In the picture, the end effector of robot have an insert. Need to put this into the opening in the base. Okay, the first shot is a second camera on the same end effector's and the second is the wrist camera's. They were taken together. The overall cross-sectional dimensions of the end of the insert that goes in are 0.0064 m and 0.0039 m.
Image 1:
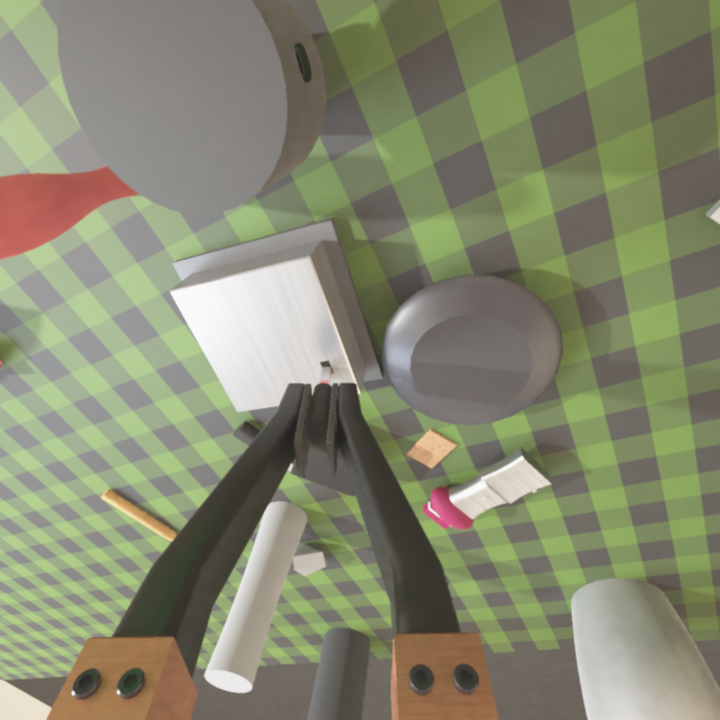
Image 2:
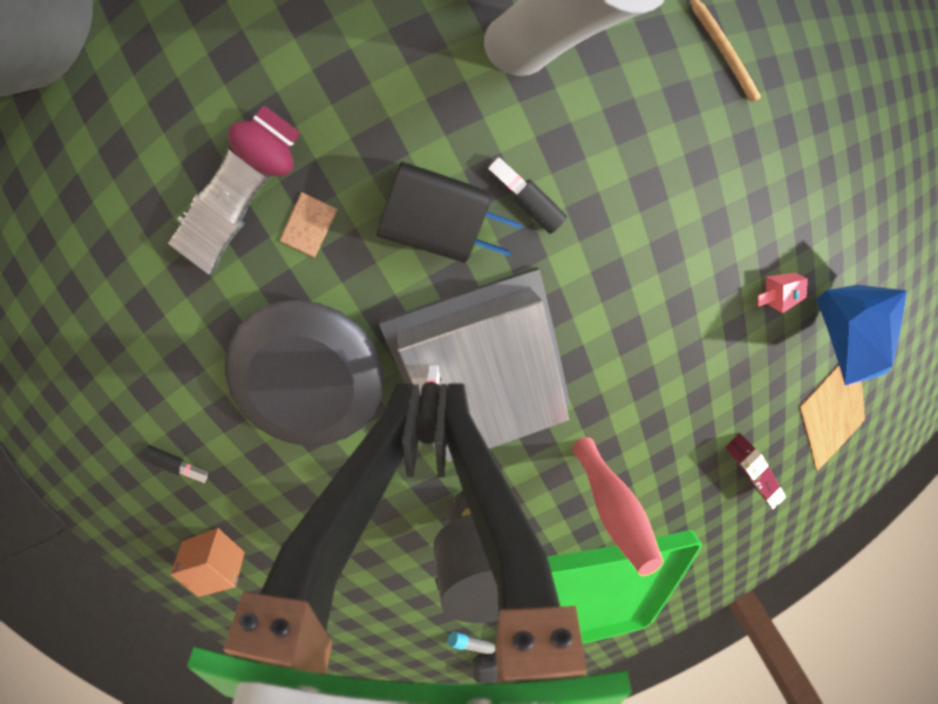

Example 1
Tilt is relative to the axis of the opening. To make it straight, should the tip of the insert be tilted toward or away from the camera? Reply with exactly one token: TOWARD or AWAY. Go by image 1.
TOWARD
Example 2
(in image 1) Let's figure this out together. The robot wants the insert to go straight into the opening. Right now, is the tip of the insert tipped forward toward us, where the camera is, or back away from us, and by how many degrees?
Back away from us, 5.8 degrees.
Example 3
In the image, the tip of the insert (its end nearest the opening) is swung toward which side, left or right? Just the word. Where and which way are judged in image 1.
left
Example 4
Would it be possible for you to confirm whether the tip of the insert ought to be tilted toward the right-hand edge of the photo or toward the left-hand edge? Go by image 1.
It ought to be tilted toward the right-hand edge.
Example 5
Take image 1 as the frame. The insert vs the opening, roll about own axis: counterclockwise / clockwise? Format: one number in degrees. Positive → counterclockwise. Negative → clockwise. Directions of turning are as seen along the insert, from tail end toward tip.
-16.0
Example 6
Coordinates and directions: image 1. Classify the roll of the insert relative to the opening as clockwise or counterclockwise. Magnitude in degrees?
16.0° clockwise
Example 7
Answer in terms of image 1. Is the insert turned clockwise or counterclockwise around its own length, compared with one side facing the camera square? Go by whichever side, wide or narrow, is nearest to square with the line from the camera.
counterclockwise
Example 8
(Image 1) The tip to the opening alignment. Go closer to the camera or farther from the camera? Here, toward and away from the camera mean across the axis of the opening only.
closer
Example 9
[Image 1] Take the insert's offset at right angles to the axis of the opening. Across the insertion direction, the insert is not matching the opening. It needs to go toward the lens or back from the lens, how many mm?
Toward the lens, 2 mm.
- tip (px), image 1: (326, 372)
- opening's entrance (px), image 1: (326, 367)
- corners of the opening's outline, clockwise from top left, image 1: (319, 361), (328, 360), (333, 373), (324, 374)
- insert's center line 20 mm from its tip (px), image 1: (323, 399)
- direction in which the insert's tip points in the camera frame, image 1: [-0.01, -0.51, 0.86]
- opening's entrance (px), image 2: (434, 375)
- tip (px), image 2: (434, 371)
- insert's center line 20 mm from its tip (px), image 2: (431, 398)
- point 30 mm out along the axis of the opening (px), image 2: (441, 413)
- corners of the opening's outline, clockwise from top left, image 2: (427, 370), (436, 367), (441, 380), (432, 383)
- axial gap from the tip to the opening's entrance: 1 mm
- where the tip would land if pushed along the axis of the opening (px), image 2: (434, 370)
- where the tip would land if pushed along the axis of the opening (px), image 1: (326, 372)
